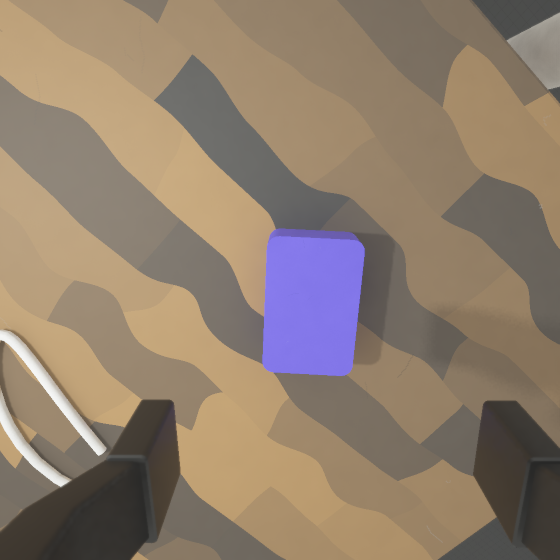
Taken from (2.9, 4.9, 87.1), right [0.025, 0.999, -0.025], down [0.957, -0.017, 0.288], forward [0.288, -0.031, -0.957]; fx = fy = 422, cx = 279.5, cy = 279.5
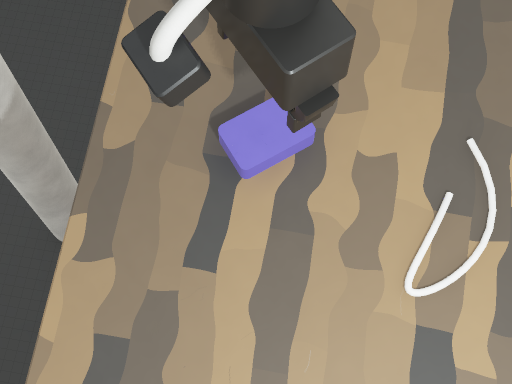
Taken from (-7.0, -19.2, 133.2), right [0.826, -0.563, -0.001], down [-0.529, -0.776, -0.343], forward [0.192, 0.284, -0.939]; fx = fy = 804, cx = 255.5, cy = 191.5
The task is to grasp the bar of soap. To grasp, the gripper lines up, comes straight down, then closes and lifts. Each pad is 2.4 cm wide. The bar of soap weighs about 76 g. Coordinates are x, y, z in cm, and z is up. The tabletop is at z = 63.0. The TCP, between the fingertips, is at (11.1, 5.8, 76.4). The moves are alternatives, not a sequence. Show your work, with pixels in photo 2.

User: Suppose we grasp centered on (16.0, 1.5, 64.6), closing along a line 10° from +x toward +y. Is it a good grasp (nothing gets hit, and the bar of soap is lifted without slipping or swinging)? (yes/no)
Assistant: Open fingertips: (302, 172) and (368, 110)
Their height above the table: 1.6 cm
Way in: clear.
Between the pads: nothing. They close 0.6 cm to the side of it.
Answer: no

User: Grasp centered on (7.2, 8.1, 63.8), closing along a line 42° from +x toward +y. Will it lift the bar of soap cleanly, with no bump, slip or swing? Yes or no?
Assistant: Open fingertips: (206, 183) and (229, 98)
Their height above the table: 0.8 cm
Way in: clear.
The fingers overlap it by 1.6 cm from their tips.
They meet a corner or a slope.
That's too steep for friction to hold.
Answer: No
